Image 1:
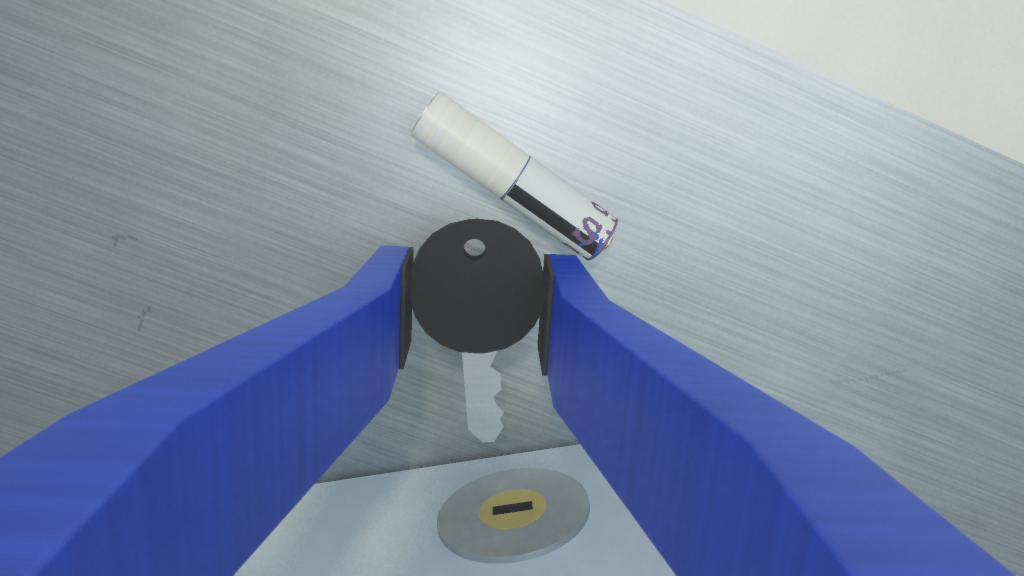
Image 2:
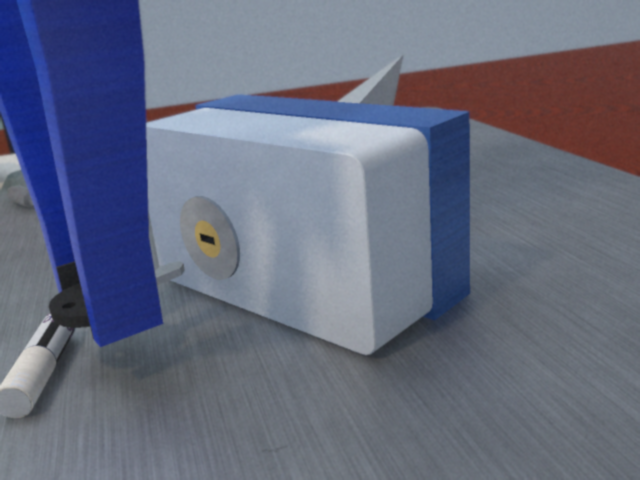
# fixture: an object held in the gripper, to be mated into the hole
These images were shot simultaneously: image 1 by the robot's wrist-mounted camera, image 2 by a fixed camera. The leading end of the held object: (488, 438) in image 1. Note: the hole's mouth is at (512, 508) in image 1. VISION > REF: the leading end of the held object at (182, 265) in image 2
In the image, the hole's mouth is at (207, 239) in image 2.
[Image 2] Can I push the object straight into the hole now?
Not yet. Tilt the object's back end 4.9° toward the camera, pivoting on its tip. Move the object 4.8 mm up in the image and 0.6 mm away from the camera. Then push it straight in.
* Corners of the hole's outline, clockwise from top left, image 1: (492, 506), (532, 500), (532, 509), (492, 515)
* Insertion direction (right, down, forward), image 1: [0.15, 0.95, 0.28]
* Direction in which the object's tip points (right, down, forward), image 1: [0.06, 0.96, 0.27]
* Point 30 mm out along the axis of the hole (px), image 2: (133, 270)
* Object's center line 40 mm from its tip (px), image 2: (66, 312)
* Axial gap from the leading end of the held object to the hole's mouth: 13.6 mm
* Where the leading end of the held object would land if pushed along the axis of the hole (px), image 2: (214, 251)
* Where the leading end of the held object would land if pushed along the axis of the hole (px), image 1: (499, 498)
